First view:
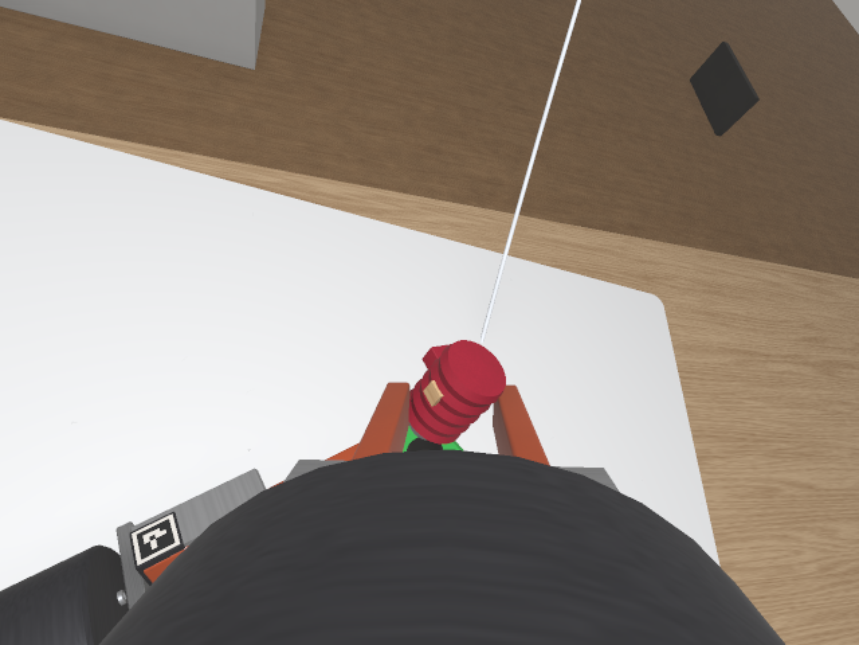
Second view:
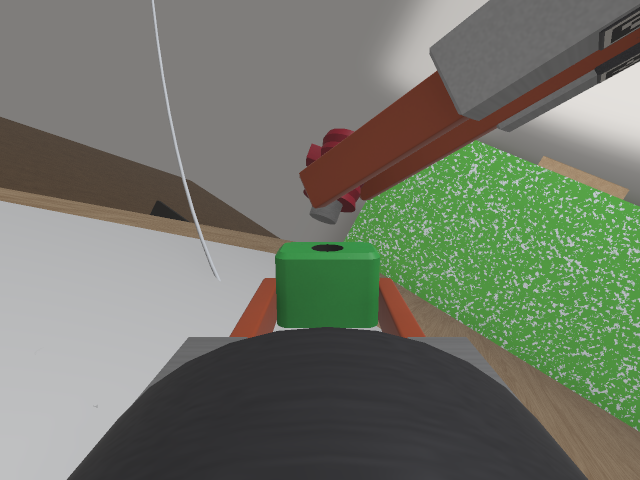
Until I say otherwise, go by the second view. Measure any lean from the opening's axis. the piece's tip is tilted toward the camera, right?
yes
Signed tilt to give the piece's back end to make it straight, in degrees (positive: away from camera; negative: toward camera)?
-23°
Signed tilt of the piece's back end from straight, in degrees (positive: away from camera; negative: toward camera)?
+23°
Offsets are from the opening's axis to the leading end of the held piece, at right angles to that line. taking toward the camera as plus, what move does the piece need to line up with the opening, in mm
+1.1 mm
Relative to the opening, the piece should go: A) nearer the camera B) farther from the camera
A
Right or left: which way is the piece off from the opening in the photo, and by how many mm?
Left, 2.4 mm
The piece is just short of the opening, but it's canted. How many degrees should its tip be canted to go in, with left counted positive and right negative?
-20°
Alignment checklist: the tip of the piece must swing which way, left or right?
right
